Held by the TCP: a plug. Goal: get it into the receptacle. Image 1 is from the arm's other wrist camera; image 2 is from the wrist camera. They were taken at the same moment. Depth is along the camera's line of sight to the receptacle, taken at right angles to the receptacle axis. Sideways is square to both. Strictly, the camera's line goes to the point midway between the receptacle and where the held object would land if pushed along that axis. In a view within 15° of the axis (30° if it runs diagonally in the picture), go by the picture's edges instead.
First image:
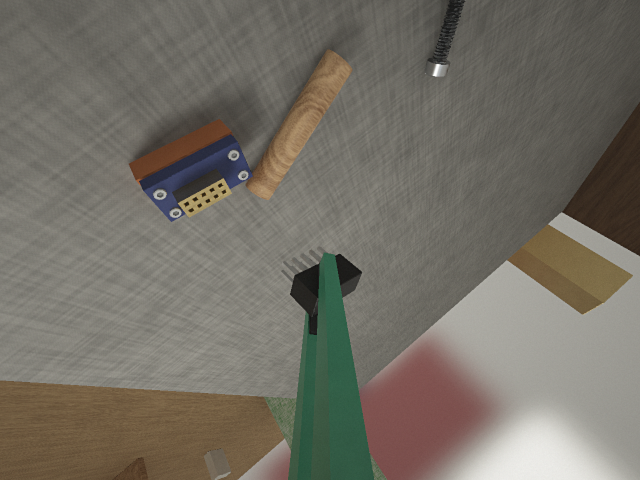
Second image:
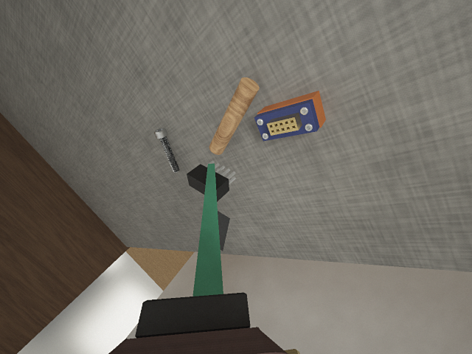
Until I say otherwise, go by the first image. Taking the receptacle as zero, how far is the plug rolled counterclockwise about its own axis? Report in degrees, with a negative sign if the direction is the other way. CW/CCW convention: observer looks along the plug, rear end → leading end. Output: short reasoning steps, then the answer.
Across its leading end, its midline runs from (281, 267) to (318, 251)
Matched to the receptacle, that would run from (281, 275) to (318, 243)
So it's rolled about 27° clockwise
=> -27

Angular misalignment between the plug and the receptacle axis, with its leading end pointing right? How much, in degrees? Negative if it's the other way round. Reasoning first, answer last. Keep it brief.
Leading end at (300, 259)
10 mm back along its center line: (315, 273)
If it were straight, that would be at (313, 274)
The difference has a component of 3.1 px right
At about 2.35 px/mm, that's 3.1 / 2.35 = 1.3 mm
Its rear end leans asin(1.3 / 10) = 7° that way, so its leading end points left
=> -7

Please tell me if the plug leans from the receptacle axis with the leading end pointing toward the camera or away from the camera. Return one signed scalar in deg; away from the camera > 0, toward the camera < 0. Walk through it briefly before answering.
If it were straight, the plug would be seen about 57° from end-on
It's seen about 60° from end-on
Its rear end leans 60 - 57 = 3° away from the camera, so its leading end points toward the camera
=> -3

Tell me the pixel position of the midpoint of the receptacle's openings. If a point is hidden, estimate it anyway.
(206, 198)

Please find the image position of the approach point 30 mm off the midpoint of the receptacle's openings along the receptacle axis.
(227, 231)

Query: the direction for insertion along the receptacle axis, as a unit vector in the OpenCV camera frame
[-0.56, -0.62, 0.55]

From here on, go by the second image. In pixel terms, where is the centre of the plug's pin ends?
(223, 169)

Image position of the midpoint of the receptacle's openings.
(282, 126)

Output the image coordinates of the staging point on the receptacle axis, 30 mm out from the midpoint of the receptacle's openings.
(268, 142)

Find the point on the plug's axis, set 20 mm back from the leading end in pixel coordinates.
(205, 184)

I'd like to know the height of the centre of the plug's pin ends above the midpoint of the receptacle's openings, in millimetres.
67.5 mm

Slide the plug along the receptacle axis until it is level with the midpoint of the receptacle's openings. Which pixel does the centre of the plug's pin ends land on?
(262, 130)

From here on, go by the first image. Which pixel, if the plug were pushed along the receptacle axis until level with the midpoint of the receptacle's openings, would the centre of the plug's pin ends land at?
(238, 181)

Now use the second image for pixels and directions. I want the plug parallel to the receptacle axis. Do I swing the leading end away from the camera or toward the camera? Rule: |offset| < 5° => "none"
Away

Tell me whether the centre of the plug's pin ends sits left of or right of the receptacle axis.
Left

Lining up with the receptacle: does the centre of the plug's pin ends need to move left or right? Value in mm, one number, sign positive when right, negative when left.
+10.4
